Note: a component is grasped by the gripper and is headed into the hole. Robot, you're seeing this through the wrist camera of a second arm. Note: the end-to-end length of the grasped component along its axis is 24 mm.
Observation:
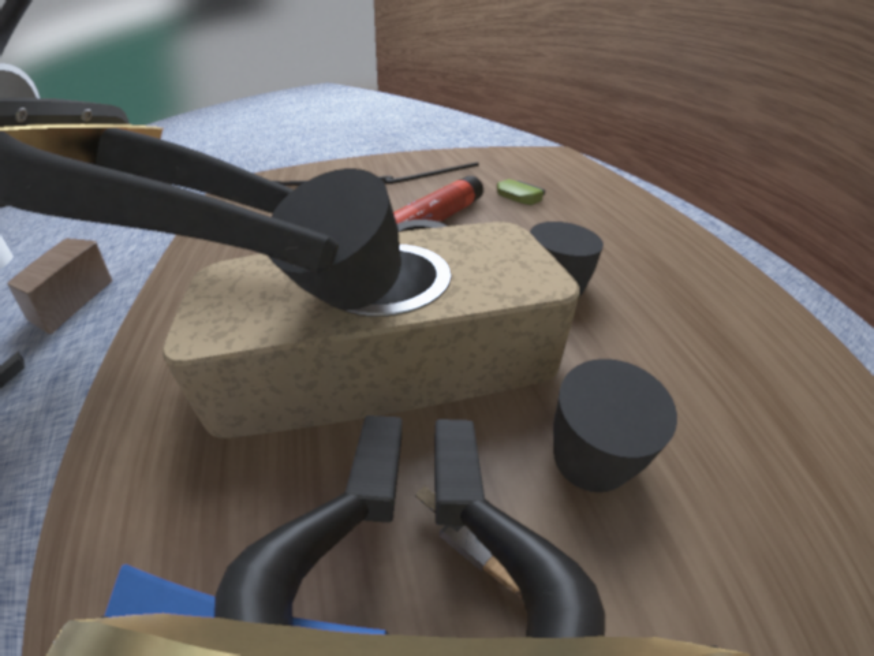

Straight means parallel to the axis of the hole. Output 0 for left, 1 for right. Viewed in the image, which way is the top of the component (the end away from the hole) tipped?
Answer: 0
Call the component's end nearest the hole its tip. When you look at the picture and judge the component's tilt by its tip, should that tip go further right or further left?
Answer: The tip should go further left.
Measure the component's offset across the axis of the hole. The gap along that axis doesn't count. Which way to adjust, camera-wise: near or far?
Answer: Far.
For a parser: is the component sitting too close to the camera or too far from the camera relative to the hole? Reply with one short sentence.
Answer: It is too close to the camera.
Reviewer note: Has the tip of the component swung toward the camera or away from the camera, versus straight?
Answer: The tip has swung 21.6° away from the camera.
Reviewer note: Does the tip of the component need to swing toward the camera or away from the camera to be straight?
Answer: The tip needs to swing 21.6° toward the camera.
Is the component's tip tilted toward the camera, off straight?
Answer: No.
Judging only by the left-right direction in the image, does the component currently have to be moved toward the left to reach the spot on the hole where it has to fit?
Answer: No
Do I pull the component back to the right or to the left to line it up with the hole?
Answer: right
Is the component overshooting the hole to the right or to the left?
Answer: left
